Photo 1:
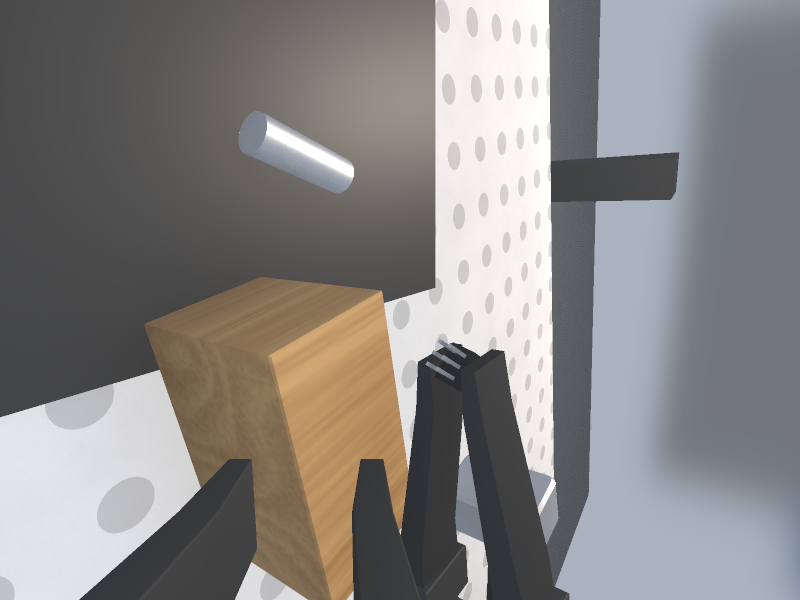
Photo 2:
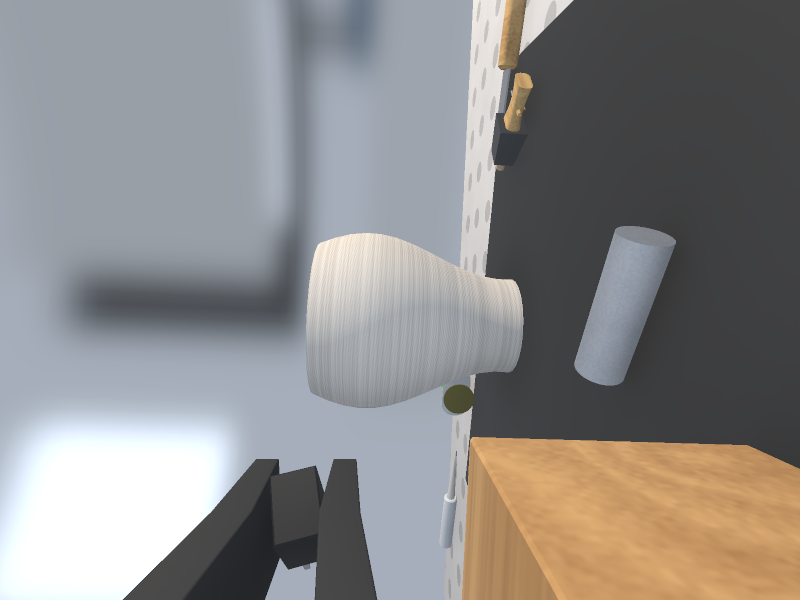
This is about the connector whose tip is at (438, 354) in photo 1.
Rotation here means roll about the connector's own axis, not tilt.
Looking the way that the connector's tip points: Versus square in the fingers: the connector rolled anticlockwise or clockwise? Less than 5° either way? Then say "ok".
Anticlockwise

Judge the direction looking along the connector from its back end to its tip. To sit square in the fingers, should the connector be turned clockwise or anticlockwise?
Clockwise
